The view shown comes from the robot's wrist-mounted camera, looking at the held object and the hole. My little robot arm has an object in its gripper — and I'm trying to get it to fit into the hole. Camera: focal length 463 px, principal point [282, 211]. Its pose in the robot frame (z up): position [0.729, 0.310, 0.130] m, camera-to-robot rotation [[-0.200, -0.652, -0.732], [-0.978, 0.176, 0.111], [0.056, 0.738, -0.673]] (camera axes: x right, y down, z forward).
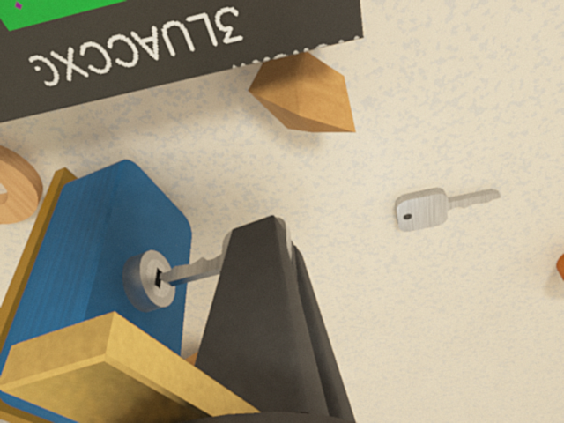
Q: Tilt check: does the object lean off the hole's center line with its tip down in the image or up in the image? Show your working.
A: Tip at [162, 278]
30 mm back along its center line: [250, 254]
If it were straight, that would be at [249, 250]
The difference has a component of 4.9 px down in the image
At about 3.43 px/mm, that's 4.9 / 3.43 = 1.4 mm
Its back end leans asin(1.4 / 30) = 3° that way, so its tip points up in the image
So: Up
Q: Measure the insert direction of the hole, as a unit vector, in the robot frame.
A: [-0.22, 0.98, 0.00]
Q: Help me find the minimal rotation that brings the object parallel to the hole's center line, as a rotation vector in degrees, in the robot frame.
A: [2, 0, 2]
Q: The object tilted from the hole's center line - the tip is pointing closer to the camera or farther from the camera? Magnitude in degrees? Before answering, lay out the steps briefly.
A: If it were straight, the object would be seen about 58° from end-on
It's seen about 58° from end-on
Its back end leans 58 - 58 = 0°
So: 0°
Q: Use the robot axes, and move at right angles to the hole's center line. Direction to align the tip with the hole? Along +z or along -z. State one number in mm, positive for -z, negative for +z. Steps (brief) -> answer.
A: Move down in the image ≈ -0.4 mm, along [-0.64, -0.14, 0.76]
Move farther from the camera ≈ 0.4 mm, along [-0.74, -0.16, -0.66]
z: -0.4 × 0.76 + 0.4 × -0.66 = -0.6 mm
So: +0.6
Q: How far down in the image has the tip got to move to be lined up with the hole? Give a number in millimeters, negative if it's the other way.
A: -0.4
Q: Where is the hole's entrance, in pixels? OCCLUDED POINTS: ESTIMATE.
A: [158, 278]
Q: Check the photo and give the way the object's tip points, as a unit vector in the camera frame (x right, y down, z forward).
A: [-0.92, 0.27, 0.27]
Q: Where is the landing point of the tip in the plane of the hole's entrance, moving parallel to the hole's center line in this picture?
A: [158, 279]
